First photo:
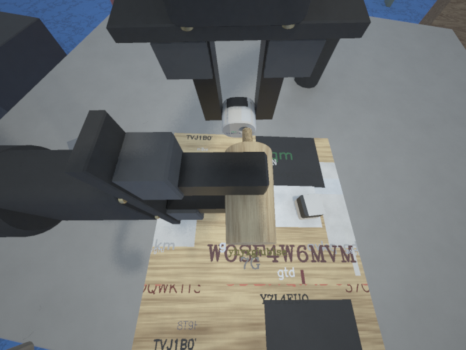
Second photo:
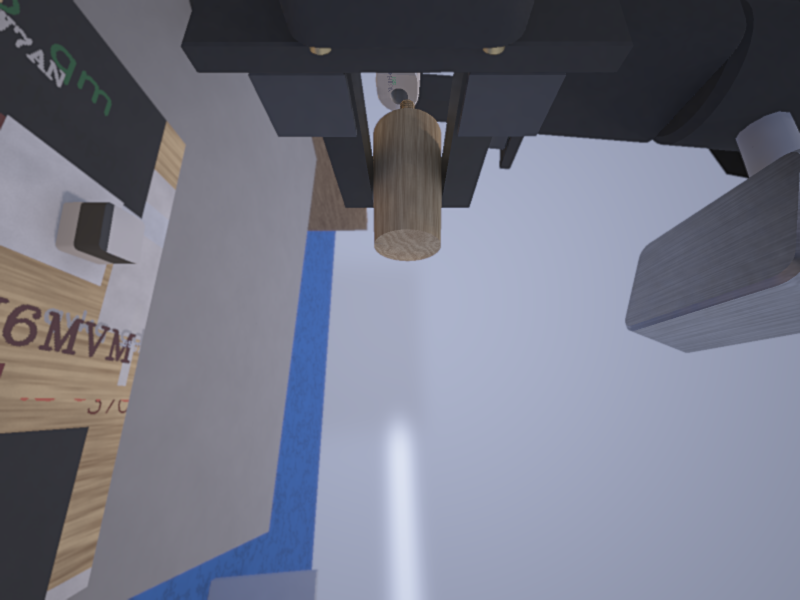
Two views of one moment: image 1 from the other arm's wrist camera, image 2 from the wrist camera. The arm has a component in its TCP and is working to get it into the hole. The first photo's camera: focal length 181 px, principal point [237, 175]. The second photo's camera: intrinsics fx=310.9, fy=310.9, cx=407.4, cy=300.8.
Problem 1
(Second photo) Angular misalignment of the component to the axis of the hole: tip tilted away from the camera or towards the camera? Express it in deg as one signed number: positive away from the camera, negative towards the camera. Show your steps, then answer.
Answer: If it were straight, the component would be seen about 40° from end-on
It's seen about 40° from end-on
Its back end leans 40 - 40 = 0°
Final answer: 0
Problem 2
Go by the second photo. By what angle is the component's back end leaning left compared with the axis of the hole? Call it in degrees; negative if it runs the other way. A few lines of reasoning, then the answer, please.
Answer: Tip at [407, 105]
50 mm back along its center line: [407, 213]
If it were straight, that would be at [398, 213]
The difference has a component of 9.3 px right
At about 2.83 px/mm, that's 9.3 / 2.83 = 3.3 mm
Its back end leans asin(3.3 / 50) = 4° that way, so its tip points left
Final answer: -4
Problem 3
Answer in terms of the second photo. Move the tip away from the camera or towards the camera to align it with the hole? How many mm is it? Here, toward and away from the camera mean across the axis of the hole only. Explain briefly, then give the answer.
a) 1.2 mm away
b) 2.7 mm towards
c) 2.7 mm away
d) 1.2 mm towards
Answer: The second photo: tip at [407, 105], hole at [399, 96]
The first photo: tip at [247, 130], hole at [244, 130]
Let g be the gap along the axis, d the offset away from the second photo's camera, and s the offset to the right in the second photo
s ≈ 3.5 mm
In the second photo it looks 2.5 mm out along the axis: 0.63 g + 0.77 d - 0.01 s = 2.5
In the first photo it looks 1.7 mm across the axis (right is positive): 0.99 d + 0.14 s = 1.7
Solving: g = 2.5 mm, d = 1.2 mm
Final answer: d
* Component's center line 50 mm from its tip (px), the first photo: [250, 214]
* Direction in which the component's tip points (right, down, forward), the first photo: [-0.01, -0.91, 0.40]
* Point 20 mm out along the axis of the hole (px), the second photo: [395, 136]
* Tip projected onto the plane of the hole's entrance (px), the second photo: [407, 100]
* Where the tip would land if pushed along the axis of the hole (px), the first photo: [247, 126]
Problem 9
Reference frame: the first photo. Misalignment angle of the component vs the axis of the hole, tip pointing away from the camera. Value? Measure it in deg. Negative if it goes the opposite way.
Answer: 4
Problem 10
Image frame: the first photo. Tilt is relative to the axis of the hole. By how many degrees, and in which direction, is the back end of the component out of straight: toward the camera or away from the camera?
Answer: 4°, toward the camera
